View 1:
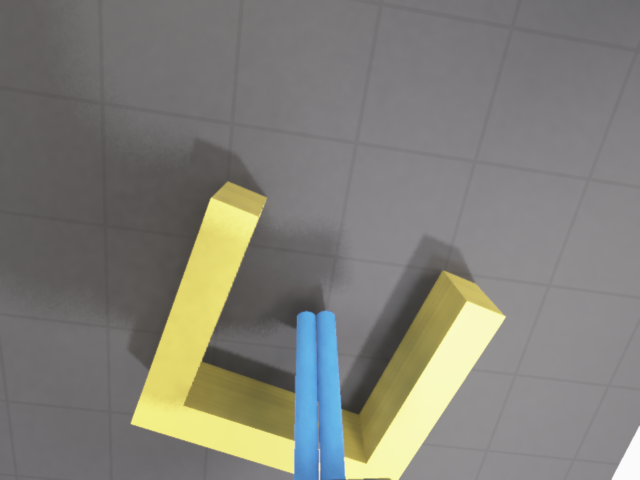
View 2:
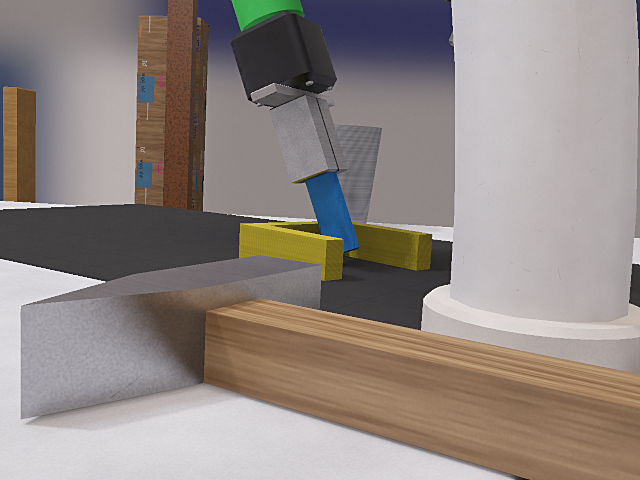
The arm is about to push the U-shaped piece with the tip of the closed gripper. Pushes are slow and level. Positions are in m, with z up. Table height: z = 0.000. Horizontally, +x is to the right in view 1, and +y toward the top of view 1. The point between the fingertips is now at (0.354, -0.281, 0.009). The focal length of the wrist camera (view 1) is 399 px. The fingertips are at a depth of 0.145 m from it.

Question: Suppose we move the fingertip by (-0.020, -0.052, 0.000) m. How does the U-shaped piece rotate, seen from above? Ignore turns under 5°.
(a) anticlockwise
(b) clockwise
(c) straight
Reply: c
